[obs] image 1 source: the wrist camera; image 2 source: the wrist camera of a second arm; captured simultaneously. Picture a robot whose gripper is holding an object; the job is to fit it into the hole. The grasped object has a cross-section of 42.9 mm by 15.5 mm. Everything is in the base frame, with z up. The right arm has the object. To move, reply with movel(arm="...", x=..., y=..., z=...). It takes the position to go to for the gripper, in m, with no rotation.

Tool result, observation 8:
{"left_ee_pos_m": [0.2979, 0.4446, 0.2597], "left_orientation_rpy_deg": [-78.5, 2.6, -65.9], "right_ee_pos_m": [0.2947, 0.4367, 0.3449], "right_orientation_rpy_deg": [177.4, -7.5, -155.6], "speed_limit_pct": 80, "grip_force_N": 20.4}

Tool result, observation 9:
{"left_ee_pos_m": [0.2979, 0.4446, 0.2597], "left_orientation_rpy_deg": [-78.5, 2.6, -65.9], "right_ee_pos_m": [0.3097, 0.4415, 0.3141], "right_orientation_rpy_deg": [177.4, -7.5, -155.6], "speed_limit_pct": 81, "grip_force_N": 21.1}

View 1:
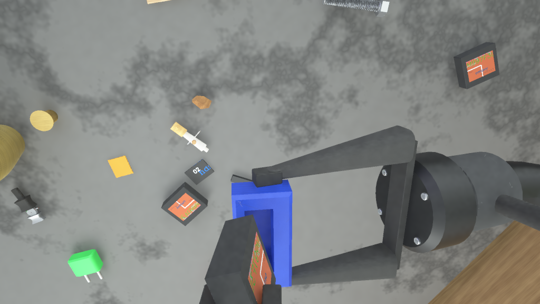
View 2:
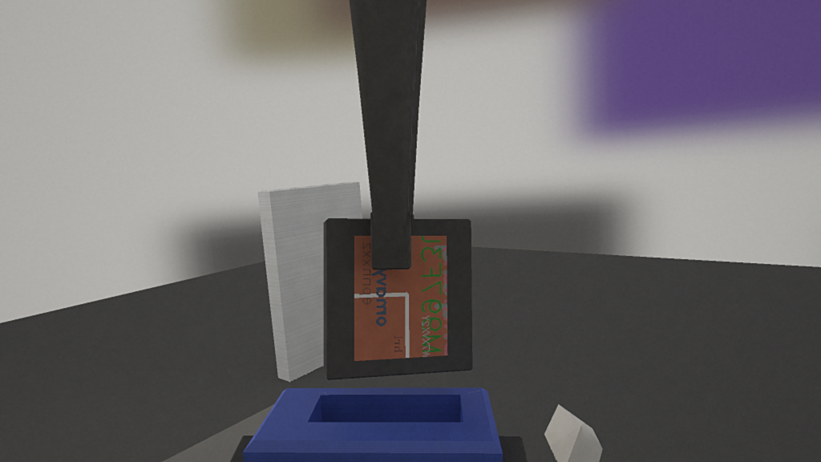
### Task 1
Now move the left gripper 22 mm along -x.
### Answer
movel(arm="left", x=0.2759, y=0.4446, z=0.2597)
